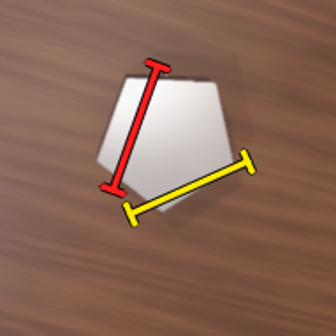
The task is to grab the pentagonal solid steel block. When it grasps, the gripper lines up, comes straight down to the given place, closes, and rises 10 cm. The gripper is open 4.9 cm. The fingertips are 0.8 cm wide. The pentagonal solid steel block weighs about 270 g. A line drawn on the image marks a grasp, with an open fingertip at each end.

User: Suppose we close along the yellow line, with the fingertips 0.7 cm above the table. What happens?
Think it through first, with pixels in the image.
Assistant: Open fingertips: [130, 214] and [247, 161]
Way in: clear.
The fingers overlap it by 1.5 cm from their tips.
They meet a corner or a slope.
That's too steep for friction to hold.
Answer: It slips out as the fingers close.
